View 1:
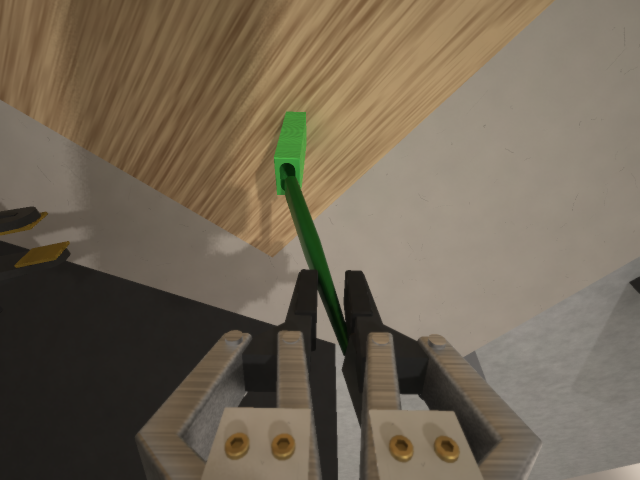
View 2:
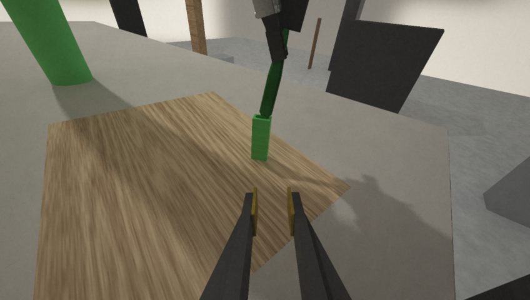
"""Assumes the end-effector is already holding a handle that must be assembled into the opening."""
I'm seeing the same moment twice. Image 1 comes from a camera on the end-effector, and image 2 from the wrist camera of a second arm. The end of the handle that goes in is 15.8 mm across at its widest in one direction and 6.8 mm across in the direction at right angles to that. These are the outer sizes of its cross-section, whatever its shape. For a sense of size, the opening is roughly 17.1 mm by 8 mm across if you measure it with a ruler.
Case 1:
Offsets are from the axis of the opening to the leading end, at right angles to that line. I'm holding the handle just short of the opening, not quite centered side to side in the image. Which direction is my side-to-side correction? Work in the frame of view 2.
Leftward.
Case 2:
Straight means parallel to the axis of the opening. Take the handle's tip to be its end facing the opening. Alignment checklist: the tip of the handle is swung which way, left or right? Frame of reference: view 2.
left
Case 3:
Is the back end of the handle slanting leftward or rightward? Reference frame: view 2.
It slants rightward.
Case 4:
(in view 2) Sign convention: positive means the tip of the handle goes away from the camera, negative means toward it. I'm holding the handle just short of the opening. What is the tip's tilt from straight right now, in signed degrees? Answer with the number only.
-16
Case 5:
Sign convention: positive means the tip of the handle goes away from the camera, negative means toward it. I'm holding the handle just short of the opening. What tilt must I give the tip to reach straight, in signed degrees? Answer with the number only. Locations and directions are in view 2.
16
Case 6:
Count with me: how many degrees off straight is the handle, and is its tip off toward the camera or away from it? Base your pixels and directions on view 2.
16 degrees, toward the camera.
